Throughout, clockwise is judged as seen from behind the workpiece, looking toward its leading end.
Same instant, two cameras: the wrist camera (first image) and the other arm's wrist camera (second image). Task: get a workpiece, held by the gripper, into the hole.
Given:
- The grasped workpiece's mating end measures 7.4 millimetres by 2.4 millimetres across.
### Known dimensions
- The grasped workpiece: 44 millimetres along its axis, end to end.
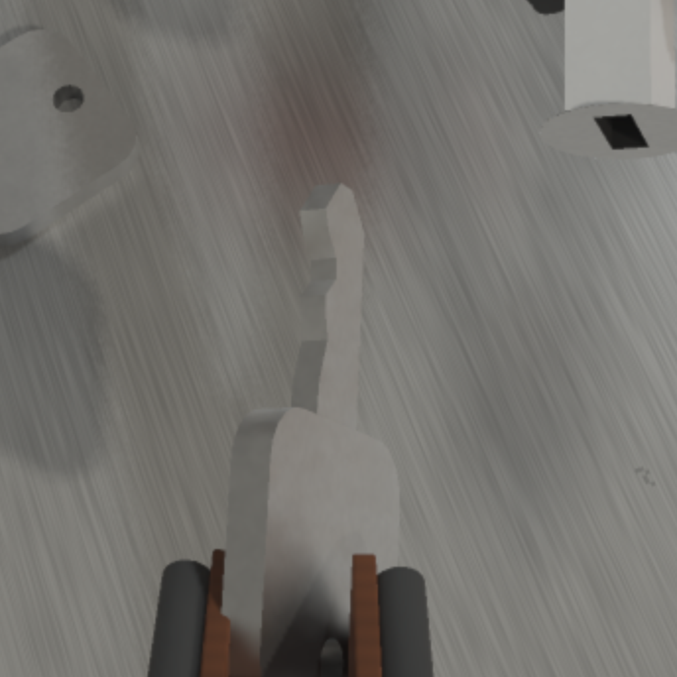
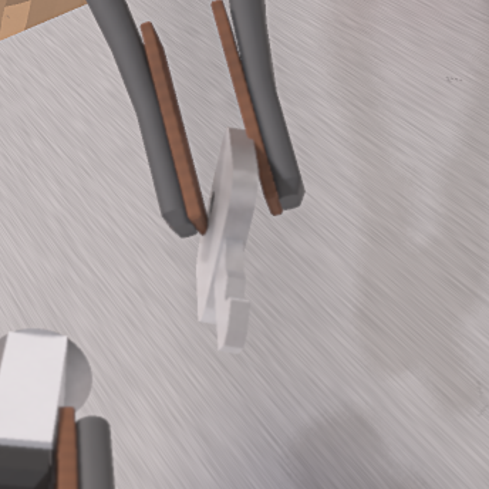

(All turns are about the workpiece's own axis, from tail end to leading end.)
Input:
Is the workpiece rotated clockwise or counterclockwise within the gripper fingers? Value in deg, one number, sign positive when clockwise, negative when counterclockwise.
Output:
-27.5

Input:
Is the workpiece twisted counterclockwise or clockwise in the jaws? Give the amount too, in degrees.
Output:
27.5° counterclockwise

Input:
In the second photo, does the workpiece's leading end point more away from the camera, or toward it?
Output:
toward
